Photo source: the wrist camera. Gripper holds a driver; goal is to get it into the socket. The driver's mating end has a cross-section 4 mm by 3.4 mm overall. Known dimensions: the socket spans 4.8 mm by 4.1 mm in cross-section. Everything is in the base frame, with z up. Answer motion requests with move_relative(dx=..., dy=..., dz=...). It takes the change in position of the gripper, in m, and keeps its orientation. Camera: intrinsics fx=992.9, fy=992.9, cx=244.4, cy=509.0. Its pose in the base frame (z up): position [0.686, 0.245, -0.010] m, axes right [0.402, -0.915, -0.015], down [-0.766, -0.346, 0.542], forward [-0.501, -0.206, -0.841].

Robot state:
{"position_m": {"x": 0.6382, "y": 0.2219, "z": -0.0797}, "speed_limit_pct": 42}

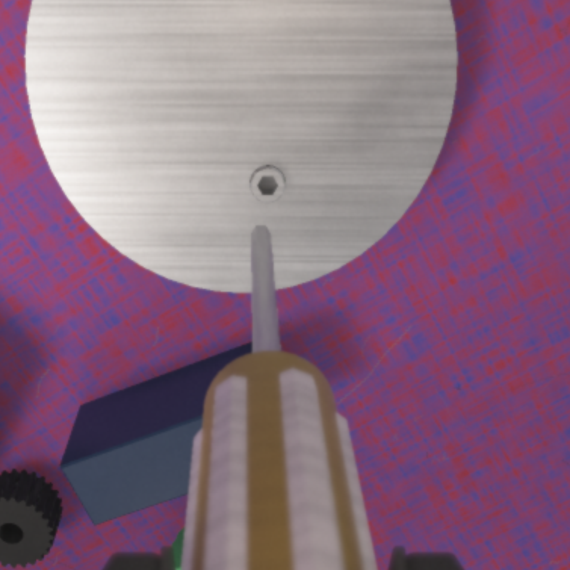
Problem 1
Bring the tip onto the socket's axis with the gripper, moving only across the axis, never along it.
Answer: move_relative(dx=0.0014, dy=-0.0010, dz=0.0000)
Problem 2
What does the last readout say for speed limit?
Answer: 42%
